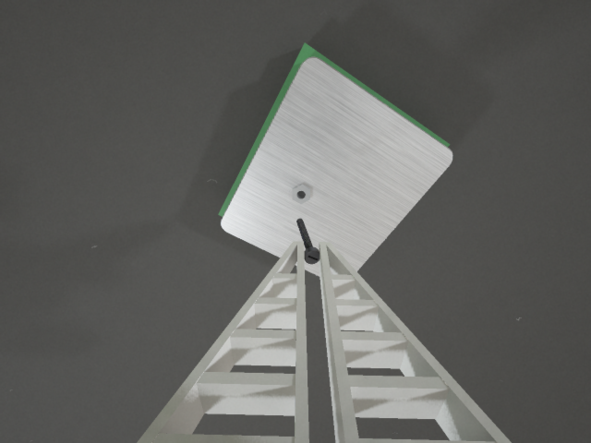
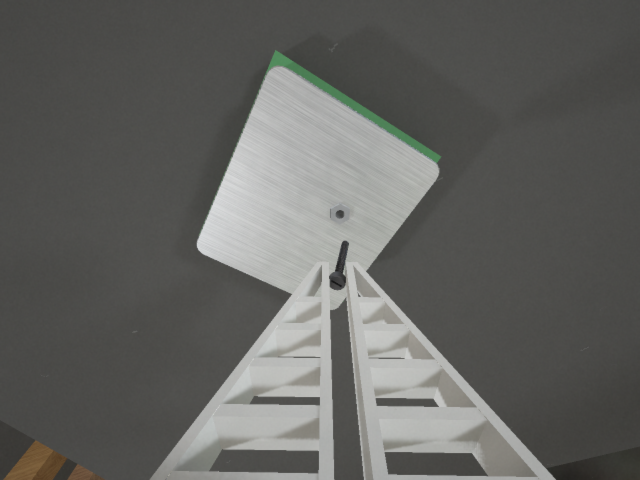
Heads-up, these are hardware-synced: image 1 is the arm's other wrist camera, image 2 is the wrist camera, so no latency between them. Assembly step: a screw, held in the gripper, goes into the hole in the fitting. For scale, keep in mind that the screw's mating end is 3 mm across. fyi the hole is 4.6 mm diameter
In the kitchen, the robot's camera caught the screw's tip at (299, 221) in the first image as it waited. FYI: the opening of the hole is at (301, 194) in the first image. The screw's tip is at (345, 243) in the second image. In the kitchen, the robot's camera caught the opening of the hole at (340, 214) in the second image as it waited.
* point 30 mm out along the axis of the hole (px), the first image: (301, 221)
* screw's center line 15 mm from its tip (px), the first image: (306, 239)
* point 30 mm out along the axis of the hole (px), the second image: (343, 243)
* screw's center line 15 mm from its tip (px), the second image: (340, 263)
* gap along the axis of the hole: 30 mm
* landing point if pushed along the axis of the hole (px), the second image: (341, 214)
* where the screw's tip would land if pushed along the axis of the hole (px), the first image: (299, 194)

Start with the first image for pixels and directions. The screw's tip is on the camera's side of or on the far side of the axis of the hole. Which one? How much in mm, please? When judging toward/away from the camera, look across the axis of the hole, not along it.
0 mm

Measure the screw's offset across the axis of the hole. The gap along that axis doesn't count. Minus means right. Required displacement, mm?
-1 mm

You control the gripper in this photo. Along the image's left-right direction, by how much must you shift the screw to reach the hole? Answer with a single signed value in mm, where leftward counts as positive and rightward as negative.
-1 mm

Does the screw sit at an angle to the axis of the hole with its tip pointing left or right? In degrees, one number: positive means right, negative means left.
-9

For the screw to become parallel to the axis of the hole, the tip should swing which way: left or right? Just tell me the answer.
right
